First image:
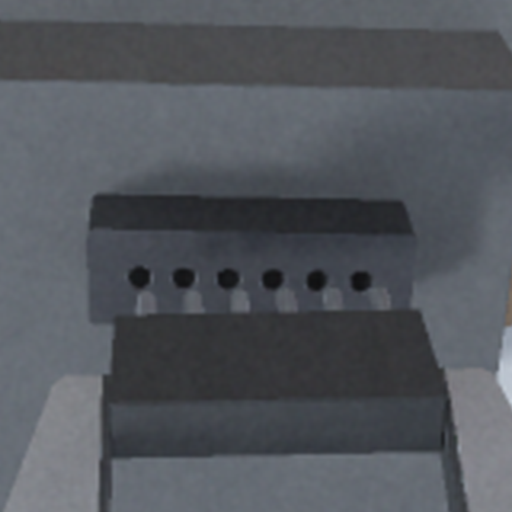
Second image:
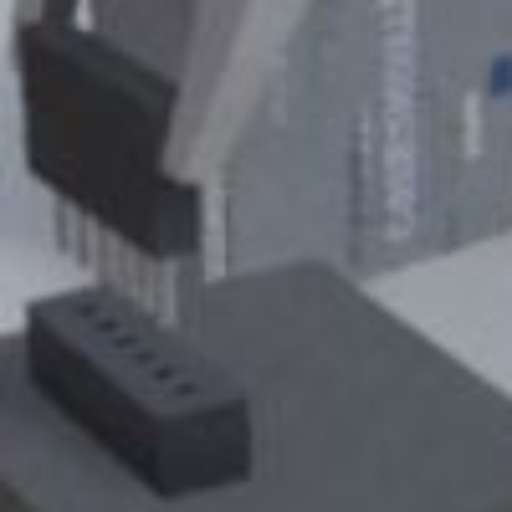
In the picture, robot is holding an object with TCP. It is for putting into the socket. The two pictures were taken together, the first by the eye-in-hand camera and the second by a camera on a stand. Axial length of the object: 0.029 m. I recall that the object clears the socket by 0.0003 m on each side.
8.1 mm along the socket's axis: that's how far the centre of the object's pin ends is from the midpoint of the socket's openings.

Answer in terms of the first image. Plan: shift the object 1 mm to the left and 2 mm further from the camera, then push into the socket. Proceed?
Not yet. Turn the object 2° clockwise, as seen from its tail end. Then make that move, and slide it straight in.
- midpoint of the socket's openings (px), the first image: (250, 280)
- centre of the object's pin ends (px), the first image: (262, 297)
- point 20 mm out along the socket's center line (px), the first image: (258, 361)
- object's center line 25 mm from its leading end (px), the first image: (275, 408)
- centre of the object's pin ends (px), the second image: (114, 286)
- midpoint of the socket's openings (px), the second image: (133, 347)
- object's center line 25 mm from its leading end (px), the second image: (105, 90)
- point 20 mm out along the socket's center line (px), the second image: (127, 194)
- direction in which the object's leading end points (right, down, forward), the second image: [0.00, 0.90, 0.44]
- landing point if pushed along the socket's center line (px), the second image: (117, 348)
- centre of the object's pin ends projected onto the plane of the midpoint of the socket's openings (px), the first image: (258, 266)
